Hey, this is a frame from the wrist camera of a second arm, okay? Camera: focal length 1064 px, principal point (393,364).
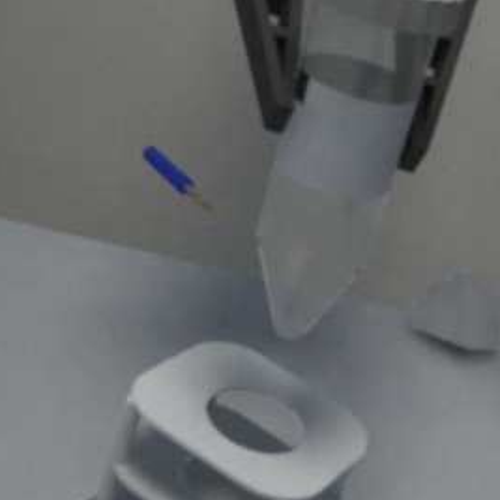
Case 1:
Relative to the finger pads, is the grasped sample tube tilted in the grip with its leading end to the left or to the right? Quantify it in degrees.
right, 5 deg
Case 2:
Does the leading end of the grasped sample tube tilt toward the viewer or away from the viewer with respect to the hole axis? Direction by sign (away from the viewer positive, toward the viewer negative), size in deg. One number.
+2
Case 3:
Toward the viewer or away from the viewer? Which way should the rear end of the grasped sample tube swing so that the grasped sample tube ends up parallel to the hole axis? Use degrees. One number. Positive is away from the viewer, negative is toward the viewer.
+2
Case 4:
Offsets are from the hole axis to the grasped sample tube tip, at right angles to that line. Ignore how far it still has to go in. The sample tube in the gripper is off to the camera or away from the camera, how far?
To the camera, 4.9 mm.
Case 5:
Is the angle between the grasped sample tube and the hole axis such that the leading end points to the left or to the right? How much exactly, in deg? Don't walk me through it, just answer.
right, 5 deg
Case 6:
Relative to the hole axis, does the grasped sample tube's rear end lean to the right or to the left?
left
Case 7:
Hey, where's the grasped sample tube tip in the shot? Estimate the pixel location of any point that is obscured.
(288,332)
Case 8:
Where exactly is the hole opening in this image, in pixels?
(257,417)
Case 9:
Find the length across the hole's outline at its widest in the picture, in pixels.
105 px
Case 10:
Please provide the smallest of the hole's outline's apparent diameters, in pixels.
59 px
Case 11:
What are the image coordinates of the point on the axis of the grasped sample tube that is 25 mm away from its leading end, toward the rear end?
(311,249)
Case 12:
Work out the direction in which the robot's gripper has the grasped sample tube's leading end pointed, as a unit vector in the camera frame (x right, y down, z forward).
[-0.28, 0.81, 0.52]
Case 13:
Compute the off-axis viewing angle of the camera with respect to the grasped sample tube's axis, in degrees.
59 deg
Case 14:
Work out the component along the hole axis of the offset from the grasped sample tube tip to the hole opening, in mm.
32.0 mm
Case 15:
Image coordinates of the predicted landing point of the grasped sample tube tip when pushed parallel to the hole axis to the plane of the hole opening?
(252,425)
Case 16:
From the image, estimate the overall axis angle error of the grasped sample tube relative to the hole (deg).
5 deg
